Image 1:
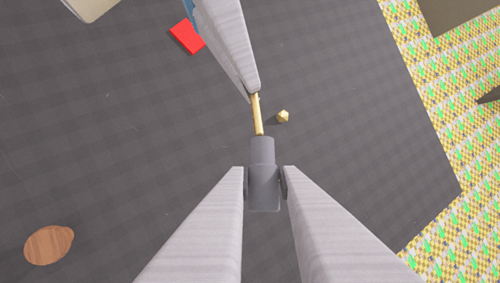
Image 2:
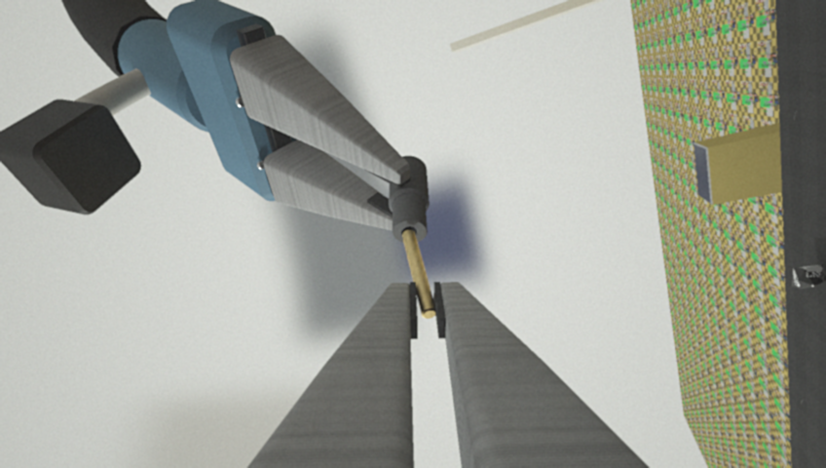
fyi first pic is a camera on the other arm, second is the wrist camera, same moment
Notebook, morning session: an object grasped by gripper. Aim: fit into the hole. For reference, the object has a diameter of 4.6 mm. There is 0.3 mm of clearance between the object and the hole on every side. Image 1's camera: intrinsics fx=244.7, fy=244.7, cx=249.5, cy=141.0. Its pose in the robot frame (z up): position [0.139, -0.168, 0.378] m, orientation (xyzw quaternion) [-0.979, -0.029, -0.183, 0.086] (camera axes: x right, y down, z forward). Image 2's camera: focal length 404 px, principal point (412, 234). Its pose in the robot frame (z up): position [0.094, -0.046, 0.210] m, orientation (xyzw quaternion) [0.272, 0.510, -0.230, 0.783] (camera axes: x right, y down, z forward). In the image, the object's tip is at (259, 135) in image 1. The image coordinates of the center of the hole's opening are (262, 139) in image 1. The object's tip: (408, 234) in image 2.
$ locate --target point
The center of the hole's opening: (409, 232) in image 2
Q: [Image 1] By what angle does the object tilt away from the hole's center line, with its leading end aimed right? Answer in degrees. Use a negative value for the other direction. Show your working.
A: Leading end at (259, 135)
20 mm back along its center line: (255, 104)
If it were straight, that would be at (258, 101)
The difference has a component of 3.6 px left
At about 1.77 px/mm, that's 3.6 / 1.77 = 2.0 mm
Its rear end leans asin(2.0 / 20) = 6° that way, so its leading end points right
Final answer: 6
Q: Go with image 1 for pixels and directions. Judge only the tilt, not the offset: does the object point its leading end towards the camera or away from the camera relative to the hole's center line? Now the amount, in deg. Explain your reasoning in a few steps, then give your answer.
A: Leading end at (259, 135)
20 mm back along its center line: (255, 104)
If it were straight, that would be at (258, 101)
The difference has a component of 2.3 px away from the camera
At about 0.76 px/mm, that's 2.3 / 0.76 = 3.0 mm
Its rear end leans asin(3.0 / 20) = 9° that way, so its leading end points towards the camera
Final answer: 9° towards
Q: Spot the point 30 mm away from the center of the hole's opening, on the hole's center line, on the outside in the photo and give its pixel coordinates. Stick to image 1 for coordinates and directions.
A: (260, 89)
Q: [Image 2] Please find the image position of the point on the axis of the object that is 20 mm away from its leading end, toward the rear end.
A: (418, 274)
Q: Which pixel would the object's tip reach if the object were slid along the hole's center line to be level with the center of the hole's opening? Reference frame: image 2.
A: (408, 230)
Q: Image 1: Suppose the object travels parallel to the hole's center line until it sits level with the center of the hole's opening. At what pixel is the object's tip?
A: (259, 139)
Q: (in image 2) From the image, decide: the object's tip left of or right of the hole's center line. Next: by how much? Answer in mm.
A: 0.5 mm left
